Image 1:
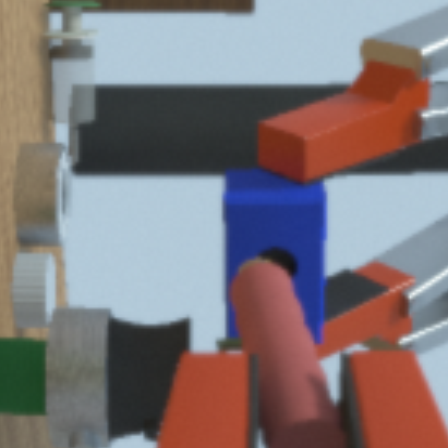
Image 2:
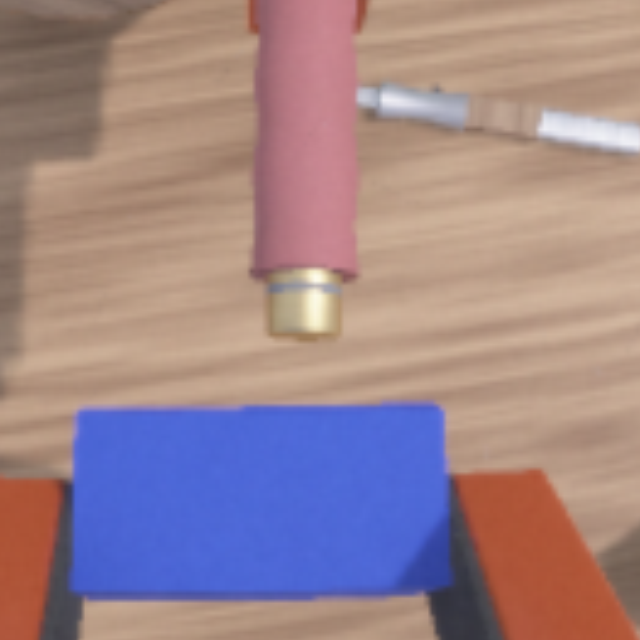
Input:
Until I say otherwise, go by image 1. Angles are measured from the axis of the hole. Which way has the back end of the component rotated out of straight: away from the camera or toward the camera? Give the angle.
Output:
Toward the camera, 2°

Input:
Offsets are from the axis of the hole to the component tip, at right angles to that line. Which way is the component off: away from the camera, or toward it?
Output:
toward

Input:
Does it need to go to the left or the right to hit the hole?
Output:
right

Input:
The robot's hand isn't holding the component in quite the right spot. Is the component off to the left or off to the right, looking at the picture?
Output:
It's off to the left.

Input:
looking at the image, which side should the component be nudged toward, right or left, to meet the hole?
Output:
right

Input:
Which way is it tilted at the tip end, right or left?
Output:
left

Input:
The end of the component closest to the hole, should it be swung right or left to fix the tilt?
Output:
It should be swung right.

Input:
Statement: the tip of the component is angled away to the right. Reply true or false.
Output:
false
